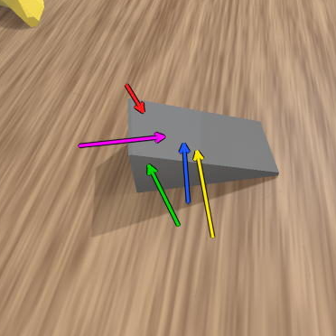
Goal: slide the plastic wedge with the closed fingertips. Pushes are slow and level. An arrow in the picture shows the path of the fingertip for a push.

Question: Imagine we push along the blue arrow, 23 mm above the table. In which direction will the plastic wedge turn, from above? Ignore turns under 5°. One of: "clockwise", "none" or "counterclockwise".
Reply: none
